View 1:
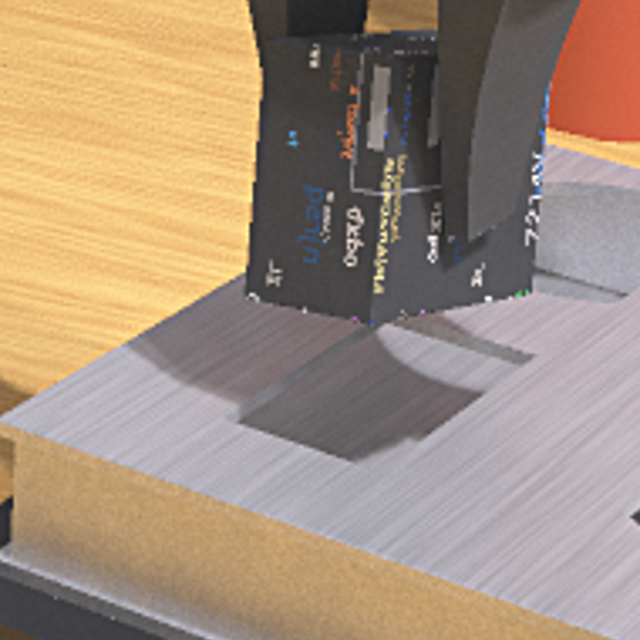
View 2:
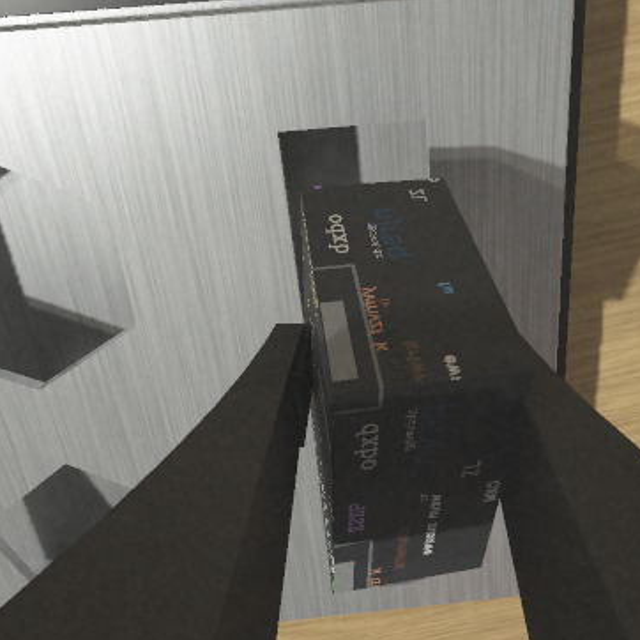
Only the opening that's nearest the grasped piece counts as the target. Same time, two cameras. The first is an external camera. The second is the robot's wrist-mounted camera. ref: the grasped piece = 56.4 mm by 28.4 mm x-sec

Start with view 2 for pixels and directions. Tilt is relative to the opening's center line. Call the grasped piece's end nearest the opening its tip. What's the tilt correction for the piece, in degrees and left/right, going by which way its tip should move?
6° right
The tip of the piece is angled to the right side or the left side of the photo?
It is angled to the left side.
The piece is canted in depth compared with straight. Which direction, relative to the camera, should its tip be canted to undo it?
Away from the camera
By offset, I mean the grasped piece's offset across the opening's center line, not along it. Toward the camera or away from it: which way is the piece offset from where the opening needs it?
Away
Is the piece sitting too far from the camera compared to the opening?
Yes
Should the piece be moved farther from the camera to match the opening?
No
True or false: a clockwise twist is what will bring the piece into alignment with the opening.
False
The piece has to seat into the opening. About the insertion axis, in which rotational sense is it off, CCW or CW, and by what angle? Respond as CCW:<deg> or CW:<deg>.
CW:5
